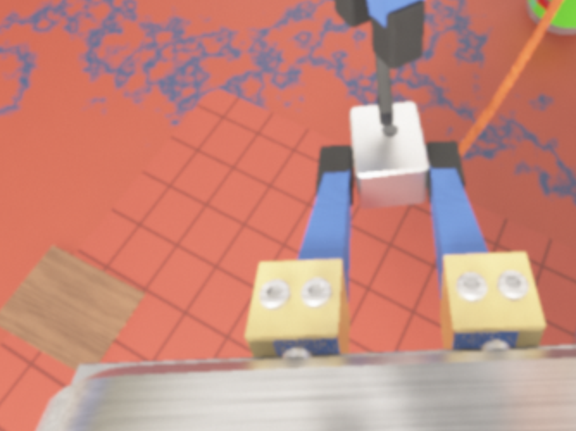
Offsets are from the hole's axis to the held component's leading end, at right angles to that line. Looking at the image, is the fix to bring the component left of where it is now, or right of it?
The fix is to bring it right.
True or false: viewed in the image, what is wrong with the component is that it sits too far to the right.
False
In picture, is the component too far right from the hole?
No
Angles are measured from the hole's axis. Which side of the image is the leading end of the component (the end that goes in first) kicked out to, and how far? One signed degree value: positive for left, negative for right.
-3°
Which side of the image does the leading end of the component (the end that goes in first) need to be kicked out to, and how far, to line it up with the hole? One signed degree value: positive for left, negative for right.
3°
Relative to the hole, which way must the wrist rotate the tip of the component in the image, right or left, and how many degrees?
Left, 3 degrees
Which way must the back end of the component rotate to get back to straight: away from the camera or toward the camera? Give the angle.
Toward the camera, 19°
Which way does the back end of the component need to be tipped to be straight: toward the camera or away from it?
The back end needs to be tipped toward the camera.
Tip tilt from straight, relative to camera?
19° toward the camera.
